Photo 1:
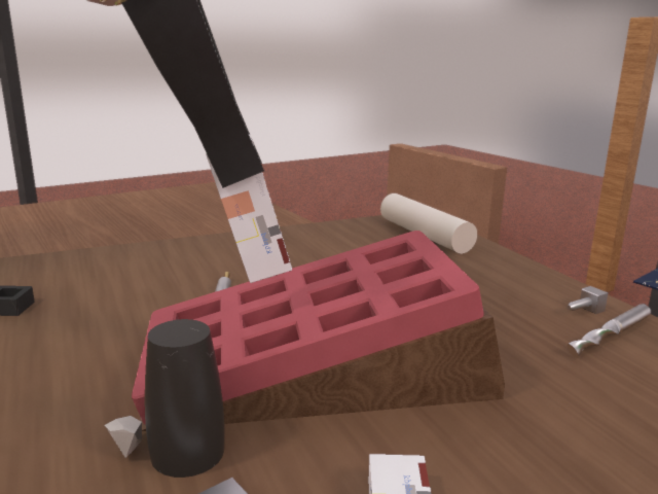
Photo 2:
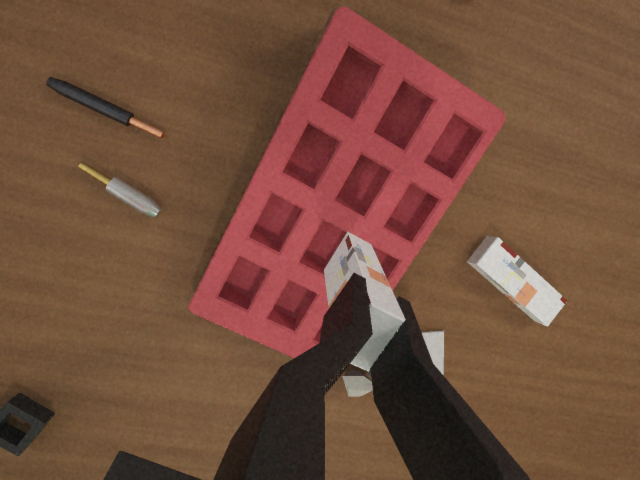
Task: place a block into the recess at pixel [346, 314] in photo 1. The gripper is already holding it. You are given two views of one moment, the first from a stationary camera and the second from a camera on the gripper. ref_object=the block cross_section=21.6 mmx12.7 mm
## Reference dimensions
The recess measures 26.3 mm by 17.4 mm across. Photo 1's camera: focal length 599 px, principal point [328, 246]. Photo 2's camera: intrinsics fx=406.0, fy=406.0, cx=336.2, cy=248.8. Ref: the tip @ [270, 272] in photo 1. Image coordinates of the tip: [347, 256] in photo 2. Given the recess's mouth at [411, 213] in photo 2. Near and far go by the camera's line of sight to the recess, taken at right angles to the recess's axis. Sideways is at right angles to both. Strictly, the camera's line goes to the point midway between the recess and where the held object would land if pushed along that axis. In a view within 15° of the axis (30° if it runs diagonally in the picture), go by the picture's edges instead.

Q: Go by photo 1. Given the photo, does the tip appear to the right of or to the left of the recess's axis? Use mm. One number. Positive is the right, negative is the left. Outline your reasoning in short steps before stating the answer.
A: Tip at [270, 272], recess at [346, 314]
Gap along the axis ≈ 23.4 mm
Pushed straight in, it lands at [283, 312]
Its miss has a component of 59.4 px to the left
Scale that way ≈ 2.0 px/mm
Offset = 59.4 / 2.0 = 29.7 mm
=> -29.7
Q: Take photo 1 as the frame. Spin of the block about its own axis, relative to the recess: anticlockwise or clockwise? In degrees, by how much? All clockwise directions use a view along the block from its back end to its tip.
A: clockwise, 1°
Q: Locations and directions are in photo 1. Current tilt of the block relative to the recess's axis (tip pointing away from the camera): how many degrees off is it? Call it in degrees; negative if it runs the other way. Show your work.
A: Tip at [270, 272]
30 mm back along its center line: [252, 218]
If it were straight, that would be at [253, 217]
The difference has a component of 0.6 px nearer to the camera
At about 0.59 px/mm, that's 0.6 / 0.59 = 1.0 mm
Its back end leans asin(1.0 / 30) = 2° that way, so its tip points further from the camera
=> 2
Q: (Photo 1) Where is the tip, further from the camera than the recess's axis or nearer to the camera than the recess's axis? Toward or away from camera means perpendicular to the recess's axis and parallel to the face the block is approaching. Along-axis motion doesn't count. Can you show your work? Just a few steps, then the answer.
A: Photo 1: tip at [270, 272], recess at [346, 314]
Photo 2: tip at [347, 256], recess at [411, 213]
Let g be the gap along the axis, d the offset away from photo 1's camera, and s the offset to the right in photo 1
s ≈ -29.7 mm
In photo 1 it looks 30.5 mm out along the axis: 0.89 g + 0.46 d + 0.03 s = 30.5
In photo 2 it looks -4.5 mm out along the axis: 0.34 g - 0.9 d - 0.27 s = -4.5
Solving: g = 23.5 mm, d = 22.8 mm
=> further
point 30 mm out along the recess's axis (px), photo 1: [330, 259]
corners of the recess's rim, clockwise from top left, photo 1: [317, 315], [367, 299], [376, 314], [323, 331]
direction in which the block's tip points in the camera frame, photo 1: [0.25, 0.89, 0.39]
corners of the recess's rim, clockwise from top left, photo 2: [411, 183], [439, 199], [411, 243], [383, 227]
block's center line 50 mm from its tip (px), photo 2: [362, 310]
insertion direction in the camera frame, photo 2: [-0.05, -0.34, 0.94]
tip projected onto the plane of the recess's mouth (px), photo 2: [343, 240]
